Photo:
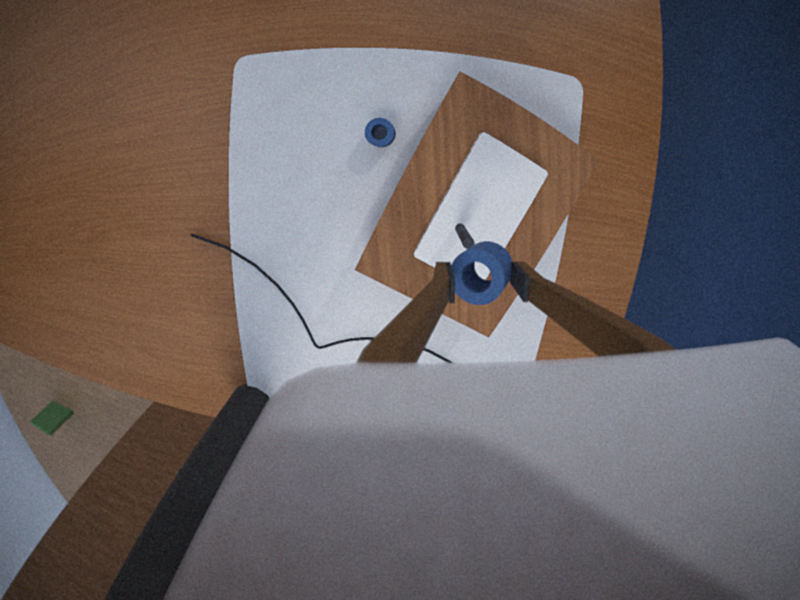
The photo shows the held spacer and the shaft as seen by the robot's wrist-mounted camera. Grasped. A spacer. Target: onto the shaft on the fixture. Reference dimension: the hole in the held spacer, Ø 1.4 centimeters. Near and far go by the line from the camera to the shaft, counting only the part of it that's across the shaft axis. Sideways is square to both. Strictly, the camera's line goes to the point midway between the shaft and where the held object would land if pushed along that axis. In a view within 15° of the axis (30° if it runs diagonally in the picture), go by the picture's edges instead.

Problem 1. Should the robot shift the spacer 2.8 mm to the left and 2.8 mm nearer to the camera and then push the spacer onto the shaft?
No. Tilt the spacer's tail end 21 degrees to the right and 15 degrees further from the camera, pivoting on its leading end. Then make that move, and push it straight on.
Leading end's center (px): [488, 266]
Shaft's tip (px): [468, 243]
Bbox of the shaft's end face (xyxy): [463, 237, 474, 248]
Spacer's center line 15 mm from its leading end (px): [479, 274]
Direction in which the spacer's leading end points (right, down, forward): [0.48, -0.32, 0.81]

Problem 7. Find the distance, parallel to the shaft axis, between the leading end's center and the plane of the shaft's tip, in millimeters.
Unclear when looking along the axis: probably 43 to 66 mm. A side view would settle it.
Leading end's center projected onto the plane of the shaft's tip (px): [474, 244]
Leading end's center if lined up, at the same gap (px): [480, 264]
